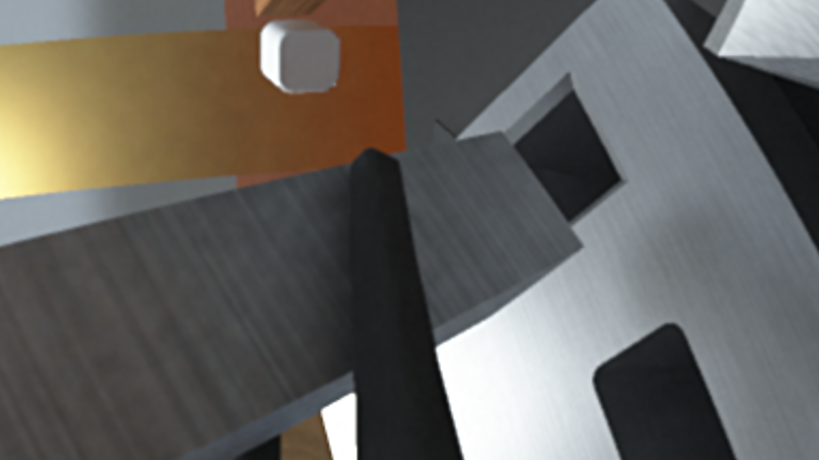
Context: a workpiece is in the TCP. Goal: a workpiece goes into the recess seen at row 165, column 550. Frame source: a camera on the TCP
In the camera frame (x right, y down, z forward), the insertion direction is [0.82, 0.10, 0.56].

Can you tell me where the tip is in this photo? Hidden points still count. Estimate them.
(498, 226)
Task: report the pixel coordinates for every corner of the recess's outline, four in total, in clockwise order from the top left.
(493, 154), (567, 85), (615, 177), (532, 244)
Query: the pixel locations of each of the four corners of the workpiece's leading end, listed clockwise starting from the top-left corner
(422, 210), (503, 135), (581, 244), (491, 312)
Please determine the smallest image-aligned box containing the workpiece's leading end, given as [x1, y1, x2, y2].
[422, 135, 581, 312]
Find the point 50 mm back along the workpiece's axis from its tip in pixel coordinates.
(226, 334)
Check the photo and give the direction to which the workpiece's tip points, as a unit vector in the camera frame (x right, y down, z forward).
[0.68, -0.23, 0.70]
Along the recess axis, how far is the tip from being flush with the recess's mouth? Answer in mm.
23.3 mm
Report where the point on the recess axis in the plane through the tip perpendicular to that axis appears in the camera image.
(454, 137)
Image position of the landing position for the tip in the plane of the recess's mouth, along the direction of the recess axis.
(594, 244)
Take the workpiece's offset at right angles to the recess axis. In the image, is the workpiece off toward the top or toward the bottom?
Bottom
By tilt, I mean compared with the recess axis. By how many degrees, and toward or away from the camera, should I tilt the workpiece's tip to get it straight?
16 degrees, toward the camera.
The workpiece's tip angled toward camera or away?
away
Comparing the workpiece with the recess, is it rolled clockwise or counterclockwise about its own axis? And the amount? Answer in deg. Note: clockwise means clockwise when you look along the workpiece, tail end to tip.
0 degrees
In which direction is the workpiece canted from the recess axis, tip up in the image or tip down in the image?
Up
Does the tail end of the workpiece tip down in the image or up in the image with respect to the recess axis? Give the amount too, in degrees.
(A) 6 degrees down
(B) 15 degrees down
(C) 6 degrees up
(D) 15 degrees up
B
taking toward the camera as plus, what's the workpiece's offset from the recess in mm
+12.8 mm
